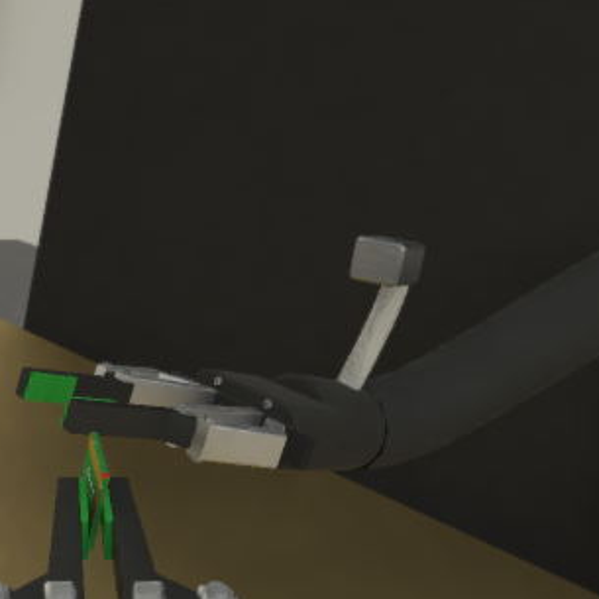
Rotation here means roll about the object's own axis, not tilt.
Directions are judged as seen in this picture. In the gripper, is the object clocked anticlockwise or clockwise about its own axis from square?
Clockwise
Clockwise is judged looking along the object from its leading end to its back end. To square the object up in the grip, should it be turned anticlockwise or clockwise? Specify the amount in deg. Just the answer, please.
Clockwise, 11 degrees
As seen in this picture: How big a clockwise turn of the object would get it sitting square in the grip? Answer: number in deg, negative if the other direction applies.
-11
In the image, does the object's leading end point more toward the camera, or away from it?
Away
